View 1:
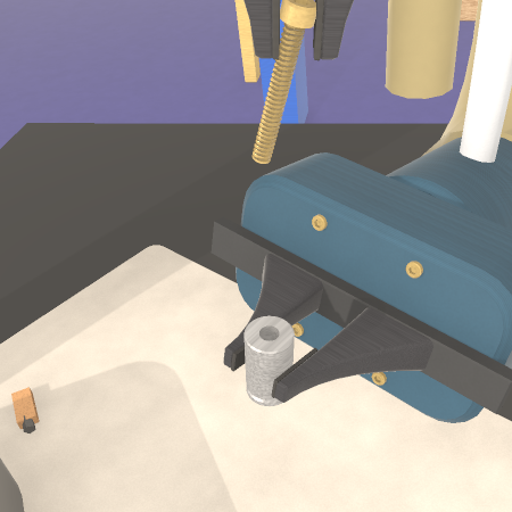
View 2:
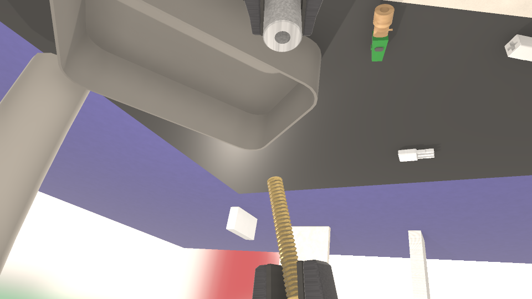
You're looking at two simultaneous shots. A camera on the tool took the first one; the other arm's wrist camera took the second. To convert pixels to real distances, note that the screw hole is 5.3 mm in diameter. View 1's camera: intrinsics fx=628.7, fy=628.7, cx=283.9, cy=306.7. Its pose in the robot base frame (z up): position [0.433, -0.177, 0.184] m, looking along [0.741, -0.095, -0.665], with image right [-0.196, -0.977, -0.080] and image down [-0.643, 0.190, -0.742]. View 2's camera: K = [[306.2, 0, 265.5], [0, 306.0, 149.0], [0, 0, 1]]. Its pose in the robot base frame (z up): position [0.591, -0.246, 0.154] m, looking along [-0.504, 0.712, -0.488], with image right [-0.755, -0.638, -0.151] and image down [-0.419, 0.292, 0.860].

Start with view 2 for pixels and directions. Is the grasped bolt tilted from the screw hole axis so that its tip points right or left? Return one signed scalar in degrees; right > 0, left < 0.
-10
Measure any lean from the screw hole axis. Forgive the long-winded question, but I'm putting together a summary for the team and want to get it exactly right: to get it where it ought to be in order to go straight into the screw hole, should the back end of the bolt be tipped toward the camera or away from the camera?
Away
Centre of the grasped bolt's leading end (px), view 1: [261, 158]
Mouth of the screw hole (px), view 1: [269, 333]
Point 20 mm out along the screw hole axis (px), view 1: [269, 277]
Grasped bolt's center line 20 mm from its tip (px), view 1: [285, 64]
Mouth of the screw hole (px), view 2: [282, 37]
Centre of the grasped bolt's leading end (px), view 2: [274, 180]
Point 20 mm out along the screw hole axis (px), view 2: [282, 82]
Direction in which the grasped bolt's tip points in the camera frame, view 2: [-0.14, -0.78, 0.61]
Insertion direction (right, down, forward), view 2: [0.03, -0.87, 0.49]
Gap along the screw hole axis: 52 mm
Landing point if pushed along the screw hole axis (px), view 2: [276, 38]
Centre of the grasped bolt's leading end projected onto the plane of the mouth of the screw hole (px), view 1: [262, 330]
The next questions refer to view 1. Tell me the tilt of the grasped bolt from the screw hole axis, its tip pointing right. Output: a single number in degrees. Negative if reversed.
-13
